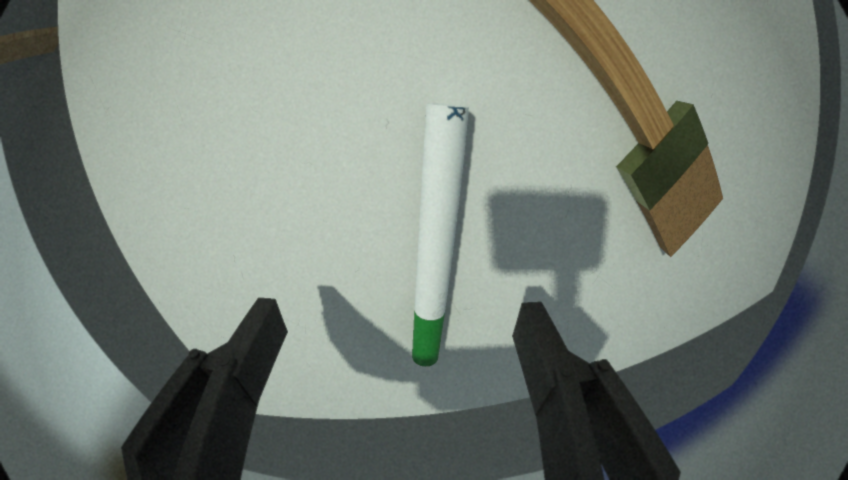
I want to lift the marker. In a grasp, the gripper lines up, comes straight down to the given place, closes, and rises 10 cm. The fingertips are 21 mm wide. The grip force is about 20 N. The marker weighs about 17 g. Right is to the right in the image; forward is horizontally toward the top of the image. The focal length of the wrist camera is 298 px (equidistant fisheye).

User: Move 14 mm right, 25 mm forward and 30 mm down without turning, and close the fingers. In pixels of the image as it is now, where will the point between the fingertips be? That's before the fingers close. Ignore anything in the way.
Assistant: [429, 235]

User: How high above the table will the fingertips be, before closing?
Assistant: 7 mm

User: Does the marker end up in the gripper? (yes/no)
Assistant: yes

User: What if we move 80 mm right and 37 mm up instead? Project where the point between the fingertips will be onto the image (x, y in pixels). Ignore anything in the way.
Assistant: [609, 379]
